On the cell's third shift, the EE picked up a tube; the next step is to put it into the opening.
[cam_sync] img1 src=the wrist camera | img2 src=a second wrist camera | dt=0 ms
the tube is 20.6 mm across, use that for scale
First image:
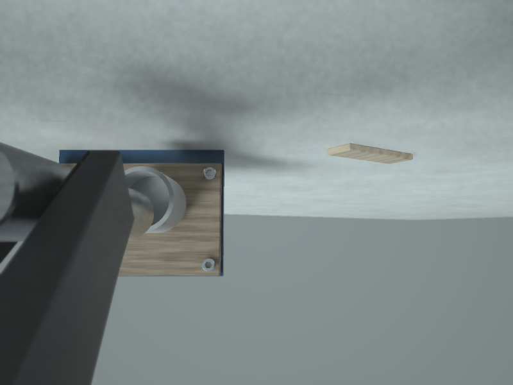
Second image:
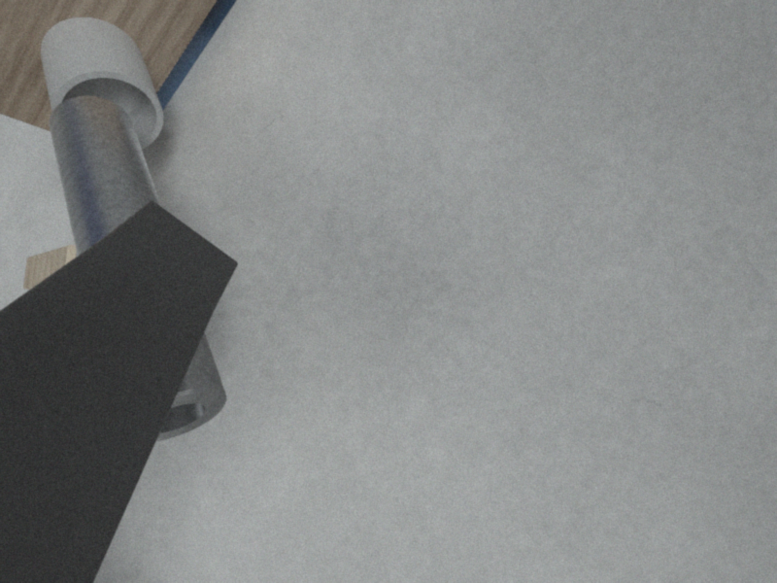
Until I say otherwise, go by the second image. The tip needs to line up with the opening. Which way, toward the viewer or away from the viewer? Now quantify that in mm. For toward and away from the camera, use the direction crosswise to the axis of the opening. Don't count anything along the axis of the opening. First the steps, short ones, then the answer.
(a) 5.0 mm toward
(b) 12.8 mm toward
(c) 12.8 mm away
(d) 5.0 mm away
The second image: tip at (93, 128), opening at (111, 116)
The first image: tip at (129, 214), opening at (140, 199)
Let g be the gap along the axis, d the offset away from the second image's camera, and s the offset to the right in the second image
s ≈ -5.5 mm
In the second image it looks 2.7 mm out along the axis: 0.58 g + 0.81 d + 0.02 s = 2.7
In the first image it looks 2.5 mm out along the axis: 0.3 g - 0.6 d + 0.74 s = 2.5
Solving: g = 11.9 mm, d = -5.0 mm
Answer: d
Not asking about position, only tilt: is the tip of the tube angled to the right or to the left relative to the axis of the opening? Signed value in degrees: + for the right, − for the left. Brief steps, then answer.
Tip at (93, 128)
50 mm back along its center line: (130, 259)
If it were straight, that would be at (127, 260)
The difference has a component of 2.7 px to the right
At about 4.72 px/mm, that's 2.7 / 4.72 = 0.6 mm
Its rear end leans asin(0.6 / 50) = 1° that way, so its tip points to the left
Answer: -1
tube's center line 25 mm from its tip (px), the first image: (105, 210)
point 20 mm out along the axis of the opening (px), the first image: (125, 194)
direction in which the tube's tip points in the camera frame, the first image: [0.01, 0.10, 0.99]
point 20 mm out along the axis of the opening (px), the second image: (123, 159)
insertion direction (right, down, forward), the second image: [-0.44, -0.78, 0.44]
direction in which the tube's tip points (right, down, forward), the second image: [-0.45, -0.78, 0.44]
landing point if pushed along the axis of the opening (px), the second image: (86, 103)
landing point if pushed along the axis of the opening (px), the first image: (138, 215)
